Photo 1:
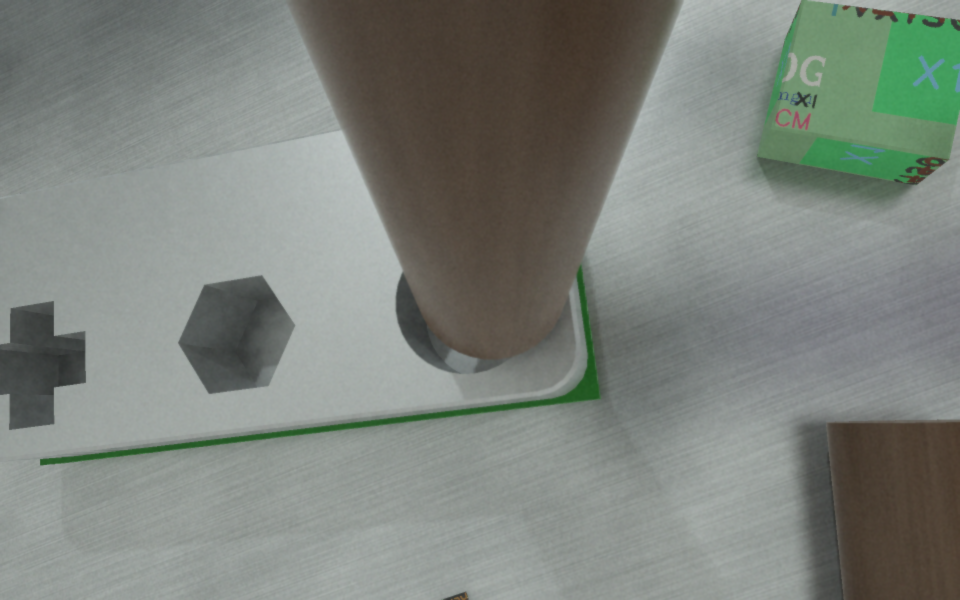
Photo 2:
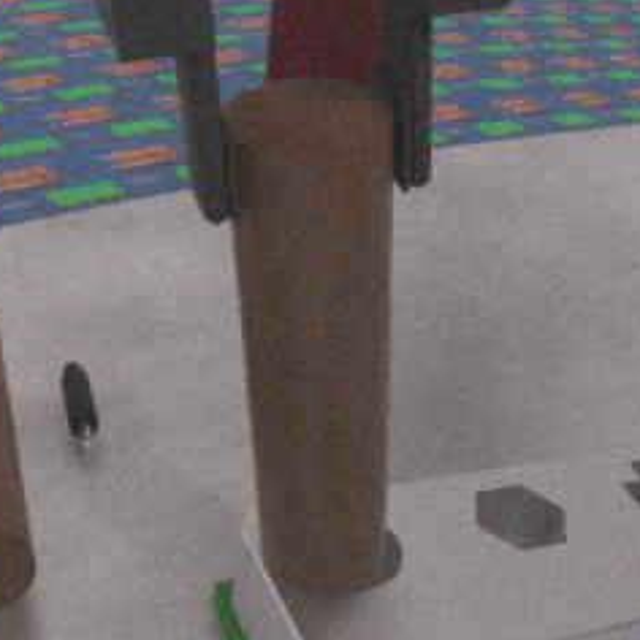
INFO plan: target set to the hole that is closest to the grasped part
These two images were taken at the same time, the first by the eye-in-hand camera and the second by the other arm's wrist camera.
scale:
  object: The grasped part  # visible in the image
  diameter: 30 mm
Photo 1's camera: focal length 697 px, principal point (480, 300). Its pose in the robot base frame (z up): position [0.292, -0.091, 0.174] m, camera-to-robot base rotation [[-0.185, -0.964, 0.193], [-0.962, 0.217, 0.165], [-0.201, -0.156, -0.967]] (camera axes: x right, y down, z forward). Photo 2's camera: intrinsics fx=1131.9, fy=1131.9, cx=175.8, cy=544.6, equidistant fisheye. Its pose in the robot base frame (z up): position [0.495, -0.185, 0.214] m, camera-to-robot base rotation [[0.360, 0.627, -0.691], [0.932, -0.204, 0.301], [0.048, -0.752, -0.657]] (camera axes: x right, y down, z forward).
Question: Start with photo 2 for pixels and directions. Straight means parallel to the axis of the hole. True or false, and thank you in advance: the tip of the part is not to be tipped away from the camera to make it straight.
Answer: True
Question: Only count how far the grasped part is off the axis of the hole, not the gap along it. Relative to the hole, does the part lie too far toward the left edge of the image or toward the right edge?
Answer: It lies too far toward the left edge.
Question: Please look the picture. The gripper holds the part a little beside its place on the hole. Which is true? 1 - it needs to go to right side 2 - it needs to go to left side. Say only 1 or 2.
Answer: 1
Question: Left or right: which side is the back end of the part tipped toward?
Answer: Left
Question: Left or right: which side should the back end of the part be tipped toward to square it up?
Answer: Right
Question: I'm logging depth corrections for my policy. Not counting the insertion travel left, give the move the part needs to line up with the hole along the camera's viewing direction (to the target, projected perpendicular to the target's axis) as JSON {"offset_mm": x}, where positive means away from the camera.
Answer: {"offset_mm": 4.3}
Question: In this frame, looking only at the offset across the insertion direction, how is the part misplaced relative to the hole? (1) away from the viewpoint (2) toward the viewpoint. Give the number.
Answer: 2
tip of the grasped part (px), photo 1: (491, 285)
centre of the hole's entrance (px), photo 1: (466, 299)
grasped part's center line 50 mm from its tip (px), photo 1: (489, 181)
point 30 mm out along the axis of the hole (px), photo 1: (425, 271)
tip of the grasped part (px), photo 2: (323, 545)
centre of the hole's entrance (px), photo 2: (341, 548)
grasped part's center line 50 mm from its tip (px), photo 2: (318, 387)
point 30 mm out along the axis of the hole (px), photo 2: (360, 449)
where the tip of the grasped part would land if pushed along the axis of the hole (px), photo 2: (321, 555)
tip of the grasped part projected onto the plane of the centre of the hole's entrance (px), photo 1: (494, 288)
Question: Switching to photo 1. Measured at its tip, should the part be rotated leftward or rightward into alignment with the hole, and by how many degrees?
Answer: Rightward, 10°
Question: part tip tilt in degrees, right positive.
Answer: -10
